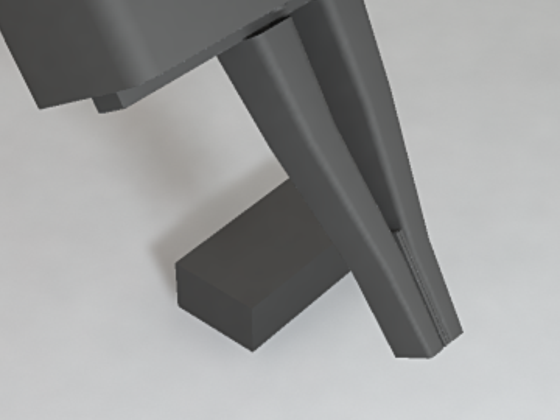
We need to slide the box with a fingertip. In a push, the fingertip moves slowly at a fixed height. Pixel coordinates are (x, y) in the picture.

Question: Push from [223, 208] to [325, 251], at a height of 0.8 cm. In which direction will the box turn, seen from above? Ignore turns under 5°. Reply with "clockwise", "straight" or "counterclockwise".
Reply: clockwise
